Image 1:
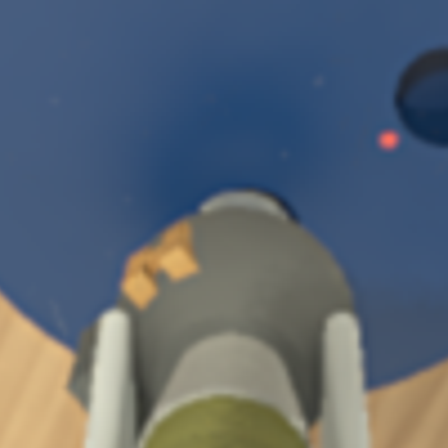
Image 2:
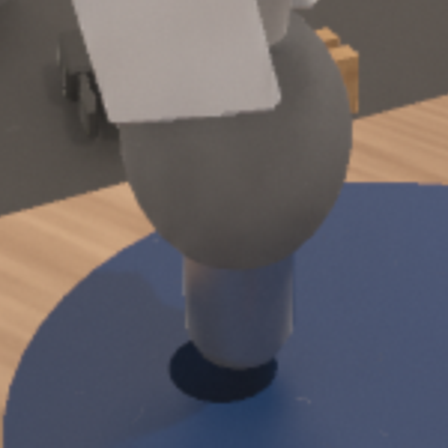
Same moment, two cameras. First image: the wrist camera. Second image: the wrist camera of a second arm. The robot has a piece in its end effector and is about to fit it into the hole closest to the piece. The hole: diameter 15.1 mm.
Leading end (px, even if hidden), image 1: (241, 232)
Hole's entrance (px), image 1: (250, 237)
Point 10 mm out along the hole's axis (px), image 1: (250, 263)
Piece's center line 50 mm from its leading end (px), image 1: (230, 391)
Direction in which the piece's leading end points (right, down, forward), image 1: [0.02, -0.22, 0.98]
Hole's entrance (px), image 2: (223, 366)
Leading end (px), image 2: (239, 341)
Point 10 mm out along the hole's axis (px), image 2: (221, 308)
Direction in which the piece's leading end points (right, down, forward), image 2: [0.01, 0.89, 0.46]
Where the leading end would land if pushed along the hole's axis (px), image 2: (240, 362)
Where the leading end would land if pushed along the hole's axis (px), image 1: (241, 223)
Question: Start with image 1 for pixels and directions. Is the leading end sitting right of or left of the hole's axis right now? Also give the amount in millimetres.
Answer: Left, 1.3 mm
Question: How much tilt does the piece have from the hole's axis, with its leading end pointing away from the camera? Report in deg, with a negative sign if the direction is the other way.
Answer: 0
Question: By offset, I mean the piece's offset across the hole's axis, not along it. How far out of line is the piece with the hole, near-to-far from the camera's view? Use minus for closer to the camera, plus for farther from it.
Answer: -2.2 mm
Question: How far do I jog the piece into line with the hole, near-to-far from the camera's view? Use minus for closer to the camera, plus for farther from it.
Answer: +2.2 mm
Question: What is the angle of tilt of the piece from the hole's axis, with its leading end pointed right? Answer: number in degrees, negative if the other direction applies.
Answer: 1
